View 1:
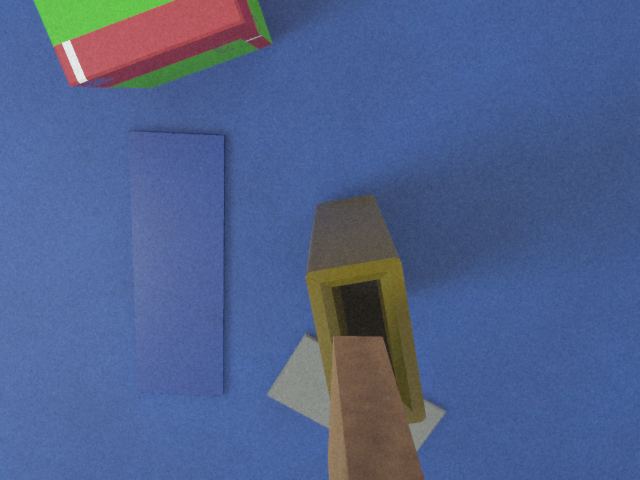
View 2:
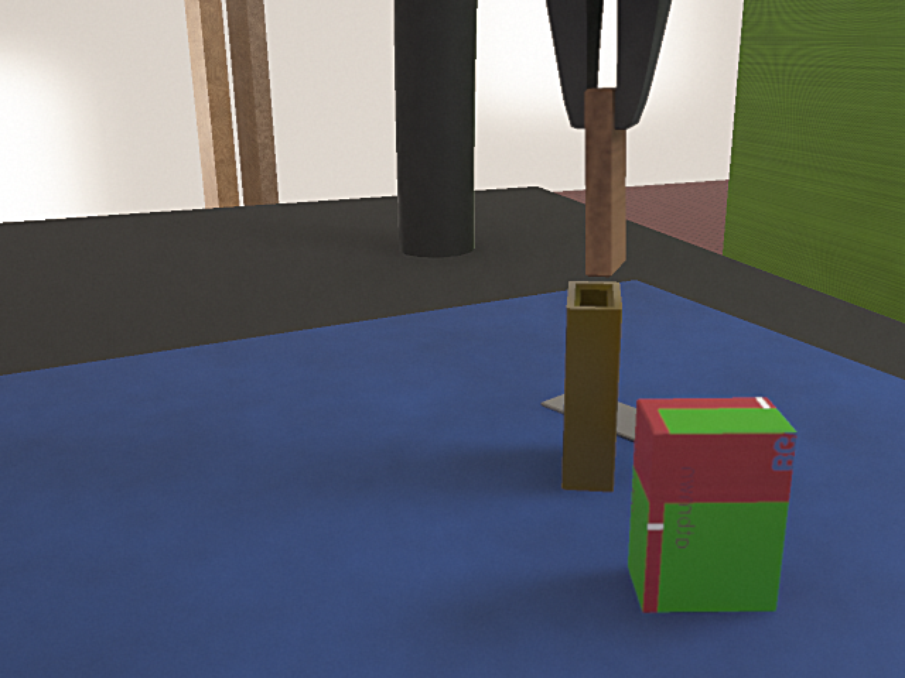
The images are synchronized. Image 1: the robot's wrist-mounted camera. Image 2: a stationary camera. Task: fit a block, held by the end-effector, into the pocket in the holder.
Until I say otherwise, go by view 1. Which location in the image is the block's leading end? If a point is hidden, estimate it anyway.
[354, 397]
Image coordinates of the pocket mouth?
[367, 349]
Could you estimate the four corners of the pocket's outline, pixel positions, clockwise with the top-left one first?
[331, 290], [380, 282], [401, 405], [354, 412]
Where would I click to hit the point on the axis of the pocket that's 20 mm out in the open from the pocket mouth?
[374, 400]
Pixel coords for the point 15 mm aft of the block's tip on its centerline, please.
[361, 445]
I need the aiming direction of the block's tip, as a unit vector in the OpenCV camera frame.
[-0.01, -0.27, 0.96]
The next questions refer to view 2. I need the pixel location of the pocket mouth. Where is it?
[594, 294]
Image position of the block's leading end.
[606, 269]
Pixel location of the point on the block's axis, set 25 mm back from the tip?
[606, 201]
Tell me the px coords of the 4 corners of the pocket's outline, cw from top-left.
[580, 284], [607, 285], [608, 305], [579, 304]
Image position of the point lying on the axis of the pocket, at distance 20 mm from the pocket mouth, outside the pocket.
[596, 240]
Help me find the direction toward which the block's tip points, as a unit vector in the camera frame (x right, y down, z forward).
[0.05, 0.96, 0.28]
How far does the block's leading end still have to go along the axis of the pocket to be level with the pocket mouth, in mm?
8 mm
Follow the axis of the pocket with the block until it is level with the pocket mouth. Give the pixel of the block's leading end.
[605, 290]
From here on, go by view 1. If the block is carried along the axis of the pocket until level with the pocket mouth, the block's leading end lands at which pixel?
[352, 377]
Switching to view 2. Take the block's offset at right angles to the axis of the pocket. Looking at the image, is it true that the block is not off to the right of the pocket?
No
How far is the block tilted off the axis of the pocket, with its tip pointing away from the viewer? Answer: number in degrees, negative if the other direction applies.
-2
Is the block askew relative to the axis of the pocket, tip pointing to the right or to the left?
Right
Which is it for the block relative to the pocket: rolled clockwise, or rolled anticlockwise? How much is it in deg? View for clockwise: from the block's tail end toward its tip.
12° clockwise
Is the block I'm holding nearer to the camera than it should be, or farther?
It's farther than it should be.
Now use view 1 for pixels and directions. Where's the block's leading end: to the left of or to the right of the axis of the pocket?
Left
